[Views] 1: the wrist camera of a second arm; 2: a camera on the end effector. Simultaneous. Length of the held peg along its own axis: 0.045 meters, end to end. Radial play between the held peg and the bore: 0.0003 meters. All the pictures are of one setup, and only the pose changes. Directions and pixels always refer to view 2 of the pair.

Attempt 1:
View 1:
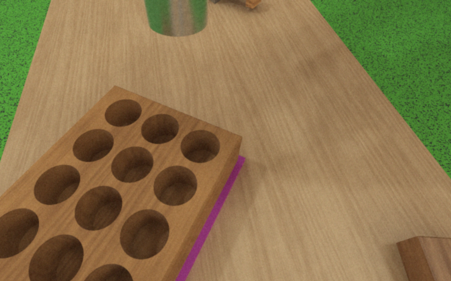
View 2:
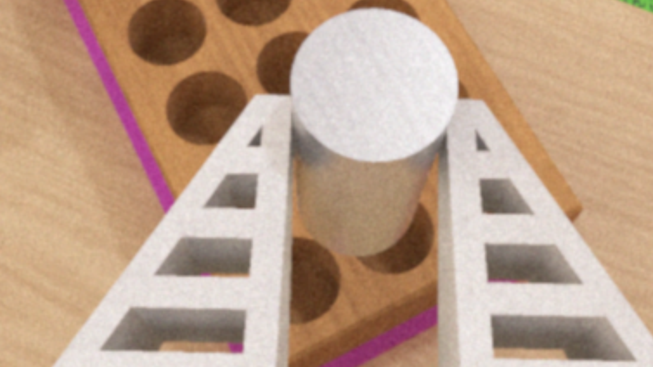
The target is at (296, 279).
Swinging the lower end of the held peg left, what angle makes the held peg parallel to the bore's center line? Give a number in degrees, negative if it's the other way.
-2

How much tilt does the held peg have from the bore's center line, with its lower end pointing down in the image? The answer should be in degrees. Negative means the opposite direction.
-3

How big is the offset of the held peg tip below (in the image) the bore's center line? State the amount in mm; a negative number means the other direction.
1.4

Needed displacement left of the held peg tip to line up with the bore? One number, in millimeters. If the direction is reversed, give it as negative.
12.0
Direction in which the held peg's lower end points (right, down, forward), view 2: [-0.03, 0.34, 0.94]

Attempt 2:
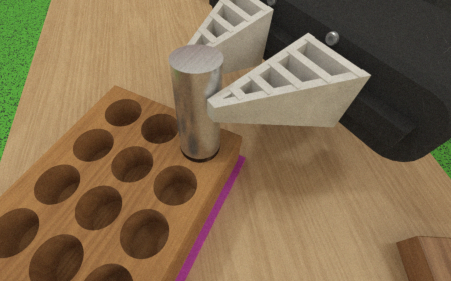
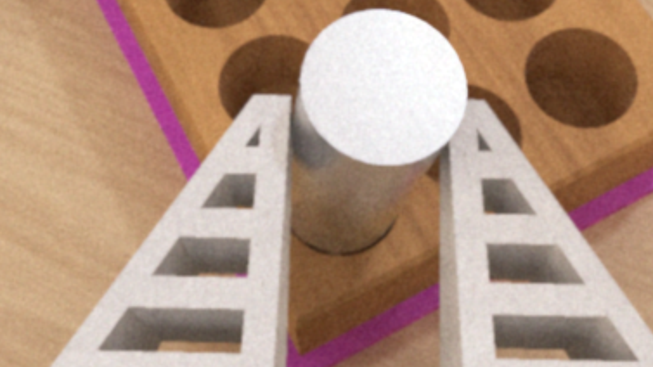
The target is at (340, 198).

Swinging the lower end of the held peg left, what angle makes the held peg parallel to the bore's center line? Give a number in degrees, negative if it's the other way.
-6

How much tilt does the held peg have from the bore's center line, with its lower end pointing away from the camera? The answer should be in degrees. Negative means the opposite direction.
4

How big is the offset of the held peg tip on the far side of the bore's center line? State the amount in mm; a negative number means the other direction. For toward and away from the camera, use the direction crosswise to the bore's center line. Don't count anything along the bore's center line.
0.1

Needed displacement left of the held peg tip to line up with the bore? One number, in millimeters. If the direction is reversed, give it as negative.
-0.1
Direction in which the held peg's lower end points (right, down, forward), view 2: [-0.12, 0.32, 0.94]

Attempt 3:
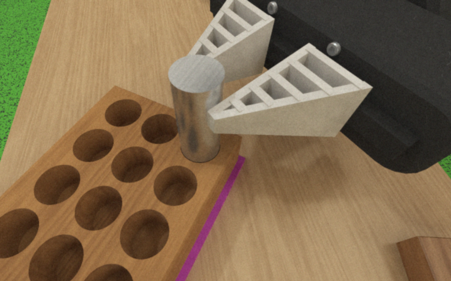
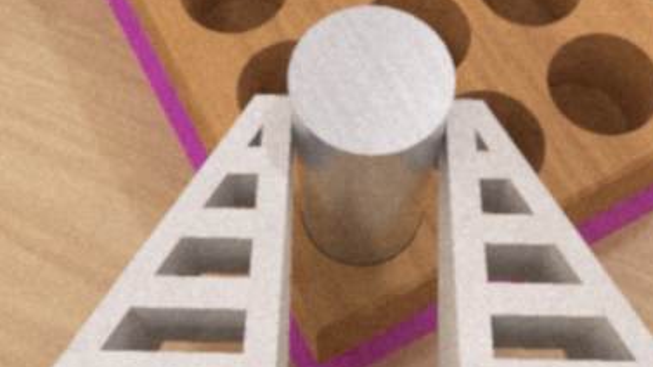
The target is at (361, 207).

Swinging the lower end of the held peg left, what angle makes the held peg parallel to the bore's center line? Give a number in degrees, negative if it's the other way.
0

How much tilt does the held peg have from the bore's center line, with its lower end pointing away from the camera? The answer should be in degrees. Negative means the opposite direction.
0

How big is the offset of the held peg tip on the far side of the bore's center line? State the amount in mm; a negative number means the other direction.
0.0

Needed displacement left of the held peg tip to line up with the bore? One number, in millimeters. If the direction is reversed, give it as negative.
0.0
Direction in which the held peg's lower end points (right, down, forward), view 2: [-0.01, 0.38, 0.92]

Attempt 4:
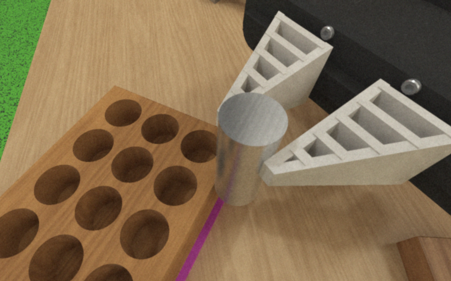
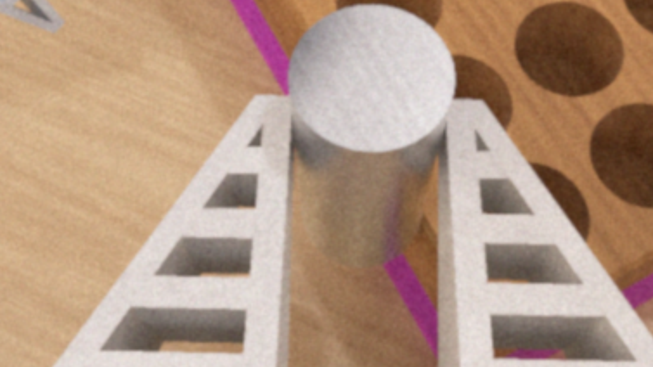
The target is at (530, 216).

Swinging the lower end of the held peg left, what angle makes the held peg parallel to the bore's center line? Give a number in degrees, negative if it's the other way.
0

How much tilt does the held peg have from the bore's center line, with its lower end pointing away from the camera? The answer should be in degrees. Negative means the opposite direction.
0

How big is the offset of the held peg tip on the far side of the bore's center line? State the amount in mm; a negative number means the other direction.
-9.9

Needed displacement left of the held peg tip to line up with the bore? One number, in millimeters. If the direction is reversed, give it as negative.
-26.5
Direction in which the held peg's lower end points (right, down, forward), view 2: [-0.01, 0.40, 0.92]

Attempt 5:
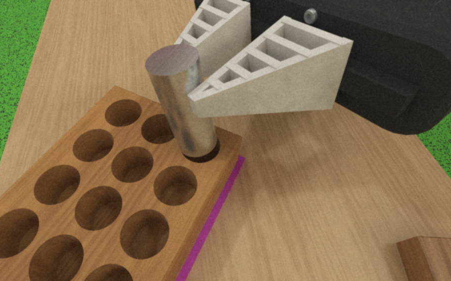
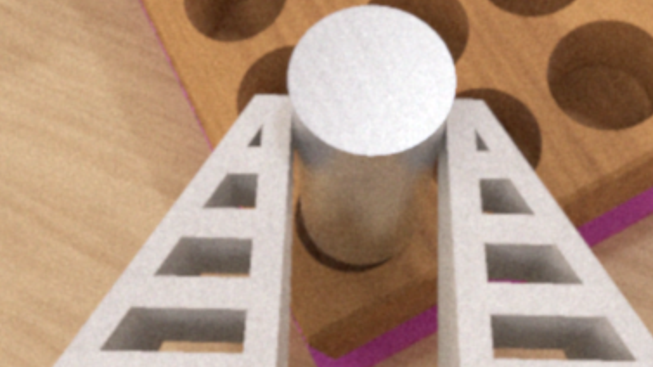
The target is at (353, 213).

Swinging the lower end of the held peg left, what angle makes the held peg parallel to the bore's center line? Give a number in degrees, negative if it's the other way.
-10

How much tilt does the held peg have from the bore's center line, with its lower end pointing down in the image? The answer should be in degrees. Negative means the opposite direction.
4

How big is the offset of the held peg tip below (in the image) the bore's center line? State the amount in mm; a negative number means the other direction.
-0.4

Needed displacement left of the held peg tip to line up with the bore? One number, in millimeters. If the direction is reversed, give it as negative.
1.7
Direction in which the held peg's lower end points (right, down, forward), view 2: [-0.01, 0.38, 0.92]
